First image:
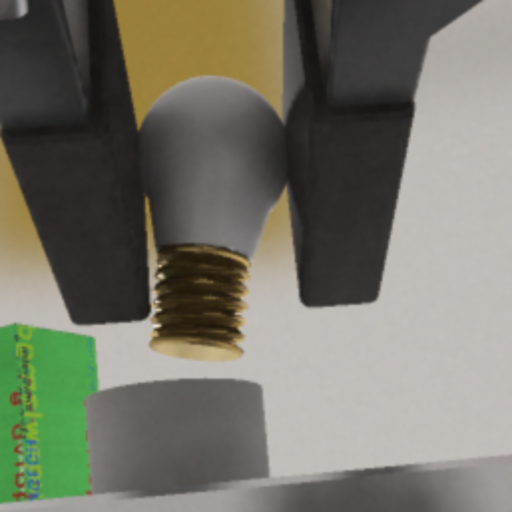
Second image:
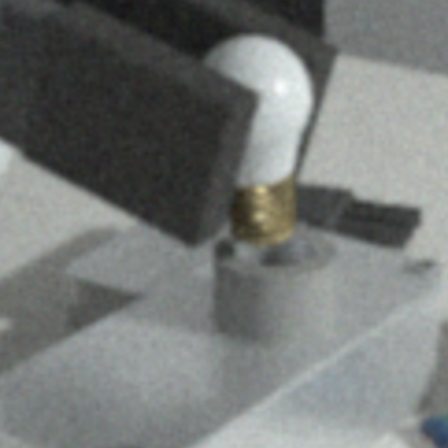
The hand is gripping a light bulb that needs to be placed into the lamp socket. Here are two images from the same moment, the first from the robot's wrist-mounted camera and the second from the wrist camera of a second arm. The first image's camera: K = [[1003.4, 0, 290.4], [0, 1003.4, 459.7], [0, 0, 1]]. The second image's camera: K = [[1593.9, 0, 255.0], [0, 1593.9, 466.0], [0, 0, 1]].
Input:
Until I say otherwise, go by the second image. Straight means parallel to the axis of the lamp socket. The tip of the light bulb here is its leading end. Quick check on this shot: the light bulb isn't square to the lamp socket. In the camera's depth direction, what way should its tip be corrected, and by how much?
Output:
Toward the camera, 8°
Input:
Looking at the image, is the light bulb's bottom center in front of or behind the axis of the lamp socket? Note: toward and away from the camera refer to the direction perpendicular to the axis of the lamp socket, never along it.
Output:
In front
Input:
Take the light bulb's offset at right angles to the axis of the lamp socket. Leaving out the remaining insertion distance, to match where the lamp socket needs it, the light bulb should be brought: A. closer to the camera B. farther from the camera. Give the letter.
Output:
B
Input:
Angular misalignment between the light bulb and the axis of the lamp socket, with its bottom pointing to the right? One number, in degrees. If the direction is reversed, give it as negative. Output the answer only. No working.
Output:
+5
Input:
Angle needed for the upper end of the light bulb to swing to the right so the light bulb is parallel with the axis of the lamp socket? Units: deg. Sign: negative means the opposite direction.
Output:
+5
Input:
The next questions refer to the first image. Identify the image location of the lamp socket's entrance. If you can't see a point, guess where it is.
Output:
[174, 395]
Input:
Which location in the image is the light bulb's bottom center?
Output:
[195, 352]
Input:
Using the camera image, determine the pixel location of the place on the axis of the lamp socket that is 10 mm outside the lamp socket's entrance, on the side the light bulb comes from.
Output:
[168, 315]
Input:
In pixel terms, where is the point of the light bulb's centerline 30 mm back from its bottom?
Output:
[217, 115]
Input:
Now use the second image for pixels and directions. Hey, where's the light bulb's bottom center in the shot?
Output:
[262, 229]
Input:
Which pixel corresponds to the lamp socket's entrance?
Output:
[275, 250]
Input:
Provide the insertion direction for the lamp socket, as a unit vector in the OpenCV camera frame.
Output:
[-0.02, 0.86, 0.52]
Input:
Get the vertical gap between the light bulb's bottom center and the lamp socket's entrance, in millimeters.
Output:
5 mm
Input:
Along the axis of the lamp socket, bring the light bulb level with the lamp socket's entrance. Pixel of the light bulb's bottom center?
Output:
[261, 255]
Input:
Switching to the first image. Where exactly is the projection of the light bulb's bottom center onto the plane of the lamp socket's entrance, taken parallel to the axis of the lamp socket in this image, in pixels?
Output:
[199, 391]
